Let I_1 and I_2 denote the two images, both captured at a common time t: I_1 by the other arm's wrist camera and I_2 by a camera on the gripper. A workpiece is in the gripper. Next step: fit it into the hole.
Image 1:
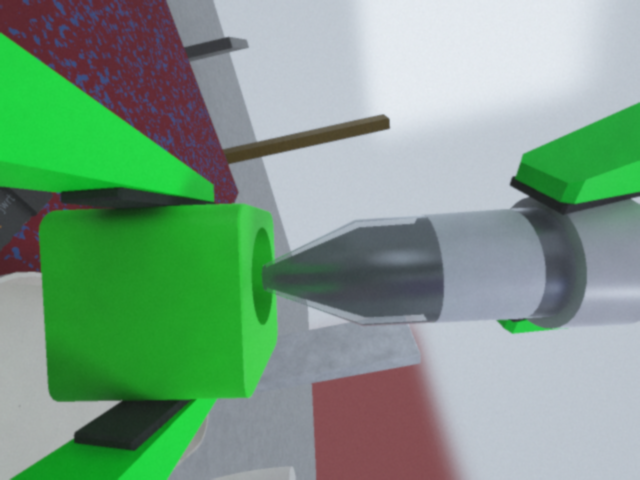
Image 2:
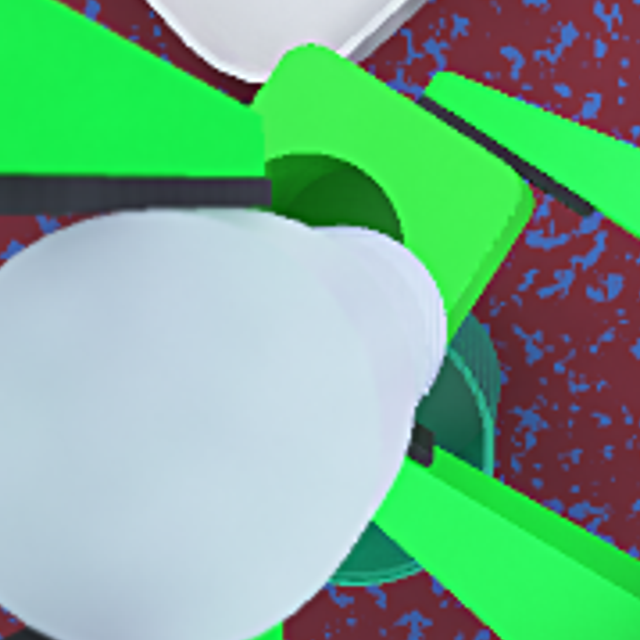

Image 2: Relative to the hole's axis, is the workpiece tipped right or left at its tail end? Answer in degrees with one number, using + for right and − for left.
0
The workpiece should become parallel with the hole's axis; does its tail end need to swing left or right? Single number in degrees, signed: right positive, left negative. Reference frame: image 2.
0
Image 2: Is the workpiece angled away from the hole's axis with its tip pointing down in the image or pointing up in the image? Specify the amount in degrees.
up, 2°
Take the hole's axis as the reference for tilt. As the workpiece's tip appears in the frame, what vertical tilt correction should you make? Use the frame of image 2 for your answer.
Tip tilted down
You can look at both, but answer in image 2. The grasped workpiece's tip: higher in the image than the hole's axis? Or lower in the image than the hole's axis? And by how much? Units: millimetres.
lower, 7.6 mm
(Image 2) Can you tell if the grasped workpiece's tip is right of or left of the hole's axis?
right
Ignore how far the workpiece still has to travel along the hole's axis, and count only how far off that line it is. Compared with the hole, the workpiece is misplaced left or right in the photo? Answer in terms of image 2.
Right
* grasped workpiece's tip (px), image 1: (264, 277)
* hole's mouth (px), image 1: (264, 275)
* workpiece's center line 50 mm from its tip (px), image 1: (499, 263)
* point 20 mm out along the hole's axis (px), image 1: (341, 272)
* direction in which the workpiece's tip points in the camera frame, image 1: [-1.00, 0.07, 0.05]
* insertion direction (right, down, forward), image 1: [-1.00, 0.04, 0.03]
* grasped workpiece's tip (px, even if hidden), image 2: (376, 310)
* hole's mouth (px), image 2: (306, 250)
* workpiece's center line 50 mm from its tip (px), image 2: (255, 379)
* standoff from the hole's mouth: 2.9 mm
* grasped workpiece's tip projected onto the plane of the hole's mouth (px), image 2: (381, 309)
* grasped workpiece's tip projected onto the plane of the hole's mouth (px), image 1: (251, 277)
